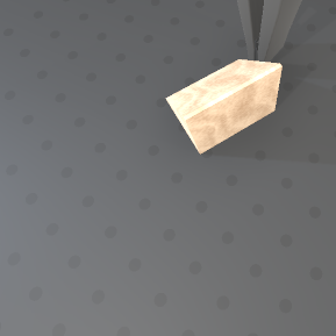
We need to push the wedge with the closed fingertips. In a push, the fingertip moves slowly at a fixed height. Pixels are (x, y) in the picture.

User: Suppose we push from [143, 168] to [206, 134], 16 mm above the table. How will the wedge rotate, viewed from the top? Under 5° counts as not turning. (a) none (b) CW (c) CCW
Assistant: c
